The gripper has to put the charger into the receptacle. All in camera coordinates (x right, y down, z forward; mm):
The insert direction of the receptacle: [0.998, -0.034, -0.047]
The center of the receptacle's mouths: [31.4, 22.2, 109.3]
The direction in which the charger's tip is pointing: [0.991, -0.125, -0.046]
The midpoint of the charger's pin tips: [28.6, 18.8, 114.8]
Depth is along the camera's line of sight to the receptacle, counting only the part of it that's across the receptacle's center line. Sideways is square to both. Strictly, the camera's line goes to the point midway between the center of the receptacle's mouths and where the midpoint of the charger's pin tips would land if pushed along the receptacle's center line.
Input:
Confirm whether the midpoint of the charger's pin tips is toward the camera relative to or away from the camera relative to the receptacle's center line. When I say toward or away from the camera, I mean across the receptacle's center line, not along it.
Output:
Away
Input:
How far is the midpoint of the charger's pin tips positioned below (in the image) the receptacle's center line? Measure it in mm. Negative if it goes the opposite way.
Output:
-4
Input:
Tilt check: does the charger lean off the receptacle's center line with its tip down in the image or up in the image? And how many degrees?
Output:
Up, 5 degrees
